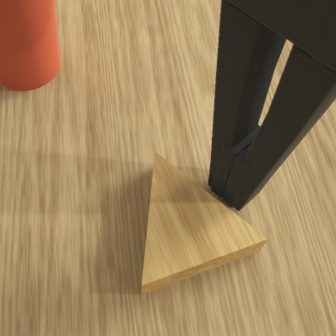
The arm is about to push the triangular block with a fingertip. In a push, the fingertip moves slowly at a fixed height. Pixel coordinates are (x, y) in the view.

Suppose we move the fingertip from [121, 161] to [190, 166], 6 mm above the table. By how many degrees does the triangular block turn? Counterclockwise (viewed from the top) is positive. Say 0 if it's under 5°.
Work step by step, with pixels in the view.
In the view, it goes mostly right.
The center of mass is at [186, 228].
The push's line passes above the center of mass.
Pushing right, above the center of mass, turns it clockwise.
Answer: -38
